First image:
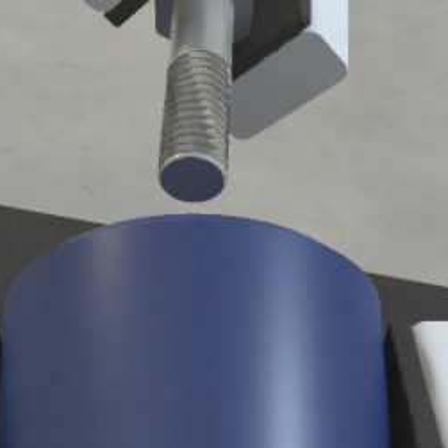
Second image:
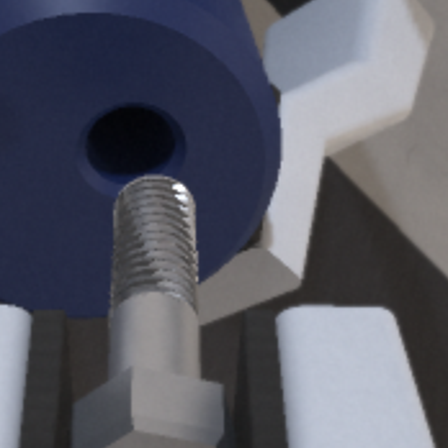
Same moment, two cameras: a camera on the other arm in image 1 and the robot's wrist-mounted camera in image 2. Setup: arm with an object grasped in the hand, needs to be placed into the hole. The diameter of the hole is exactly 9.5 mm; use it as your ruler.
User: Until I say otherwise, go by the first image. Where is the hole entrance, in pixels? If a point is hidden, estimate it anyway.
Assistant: (188, 283)
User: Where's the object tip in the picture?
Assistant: (192, 180)
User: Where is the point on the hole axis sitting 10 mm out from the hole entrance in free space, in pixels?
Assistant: (188, 205)
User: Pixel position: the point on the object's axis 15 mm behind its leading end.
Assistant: (198, 84)
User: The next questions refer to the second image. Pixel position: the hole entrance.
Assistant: (131, 152)
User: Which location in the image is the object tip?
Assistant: (154, 206)
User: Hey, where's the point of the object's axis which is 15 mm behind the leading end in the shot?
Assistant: (154, 313)
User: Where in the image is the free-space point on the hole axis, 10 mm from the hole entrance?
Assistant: (141, 209)
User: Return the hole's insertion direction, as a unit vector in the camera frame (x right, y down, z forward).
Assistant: [-0.12, -0.75, 0.65]
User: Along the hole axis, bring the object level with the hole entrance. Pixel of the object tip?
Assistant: (141, 138)
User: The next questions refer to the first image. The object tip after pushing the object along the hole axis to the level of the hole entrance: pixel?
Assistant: (192, 275)
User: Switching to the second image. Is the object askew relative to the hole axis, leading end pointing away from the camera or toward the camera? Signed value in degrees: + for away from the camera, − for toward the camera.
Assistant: -1
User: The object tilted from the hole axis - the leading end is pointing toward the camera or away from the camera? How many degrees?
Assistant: 1° toward
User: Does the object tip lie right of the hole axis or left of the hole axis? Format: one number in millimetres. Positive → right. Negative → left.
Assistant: +1.3
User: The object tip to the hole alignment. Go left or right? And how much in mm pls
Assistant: 1.3 mm left
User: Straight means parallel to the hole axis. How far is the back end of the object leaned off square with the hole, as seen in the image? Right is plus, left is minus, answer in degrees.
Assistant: -7°
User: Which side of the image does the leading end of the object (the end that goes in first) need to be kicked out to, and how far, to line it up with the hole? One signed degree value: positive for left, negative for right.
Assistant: 7°
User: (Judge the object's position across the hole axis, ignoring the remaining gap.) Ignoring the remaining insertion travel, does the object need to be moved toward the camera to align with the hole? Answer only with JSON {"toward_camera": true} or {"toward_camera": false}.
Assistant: {"toward_camera": false}
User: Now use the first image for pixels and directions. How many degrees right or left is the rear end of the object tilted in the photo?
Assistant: 3° right.
